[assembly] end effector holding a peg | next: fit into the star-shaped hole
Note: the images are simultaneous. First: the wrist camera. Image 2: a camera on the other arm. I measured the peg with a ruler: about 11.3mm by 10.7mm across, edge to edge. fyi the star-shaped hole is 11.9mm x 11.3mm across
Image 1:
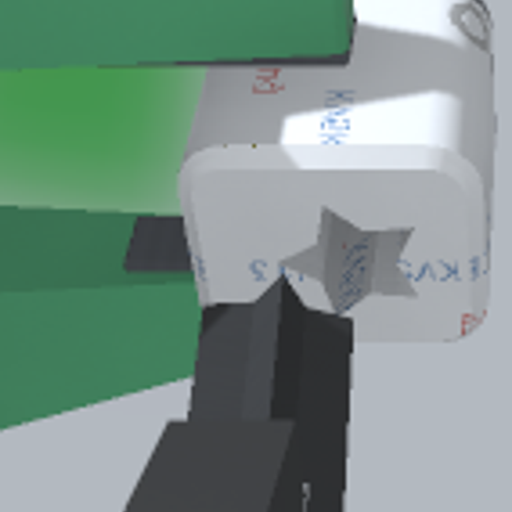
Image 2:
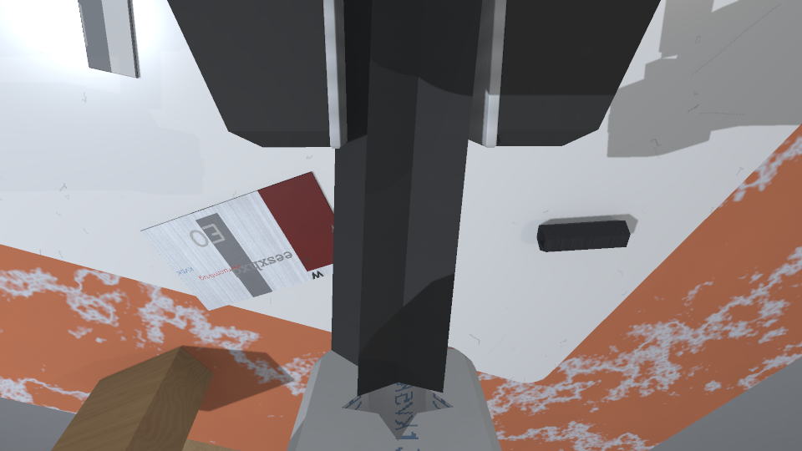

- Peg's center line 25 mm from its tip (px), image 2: [410, 71]

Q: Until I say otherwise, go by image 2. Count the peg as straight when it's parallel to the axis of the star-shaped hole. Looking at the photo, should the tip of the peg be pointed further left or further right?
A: It should be pointed further right.

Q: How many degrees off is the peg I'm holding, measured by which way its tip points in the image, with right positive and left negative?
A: -3.5°
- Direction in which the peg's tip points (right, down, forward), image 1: [-0.05, -0.72, 0.69]

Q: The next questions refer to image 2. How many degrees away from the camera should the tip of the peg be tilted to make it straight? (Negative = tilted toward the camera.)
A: 2.7°

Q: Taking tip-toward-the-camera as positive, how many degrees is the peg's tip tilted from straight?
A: 2.7 degrees

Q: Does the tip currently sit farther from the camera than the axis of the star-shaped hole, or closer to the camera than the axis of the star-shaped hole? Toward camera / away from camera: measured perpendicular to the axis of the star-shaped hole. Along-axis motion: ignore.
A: Closer

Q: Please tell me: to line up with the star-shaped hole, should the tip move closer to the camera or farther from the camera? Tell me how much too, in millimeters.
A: Farther, 5.1 mm
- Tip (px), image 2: [392, 359]
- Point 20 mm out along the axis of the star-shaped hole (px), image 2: [396, 221]
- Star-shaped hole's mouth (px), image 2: [397, 394]
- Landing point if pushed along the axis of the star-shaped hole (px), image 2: [393, 430]
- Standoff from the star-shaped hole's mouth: 8.2 mm
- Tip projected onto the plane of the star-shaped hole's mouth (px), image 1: [290, 259]
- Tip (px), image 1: [277, 328]
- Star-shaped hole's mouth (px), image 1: [353, 263]

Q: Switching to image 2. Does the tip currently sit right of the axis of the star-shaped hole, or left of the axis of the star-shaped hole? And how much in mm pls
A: Left, 0.4 mm
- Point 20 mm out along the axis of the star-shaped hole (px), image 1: [328, 445]

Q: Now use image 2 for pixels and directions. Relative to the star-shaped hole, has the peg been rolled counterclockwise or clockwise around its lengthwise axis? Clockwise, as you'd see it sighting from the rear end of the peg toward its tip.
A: Clockwise

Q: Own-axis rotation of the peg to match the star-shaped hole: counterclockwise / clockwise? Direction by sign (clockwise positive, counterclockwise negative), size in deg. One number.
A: -28.7

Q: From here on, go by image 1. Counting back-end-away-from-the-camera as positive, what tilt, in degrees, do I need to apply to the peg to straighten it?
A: -2.8 degrees

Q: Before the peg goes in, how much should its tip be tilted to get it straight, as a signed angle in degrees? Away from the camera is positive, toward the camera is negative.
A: +2.8°
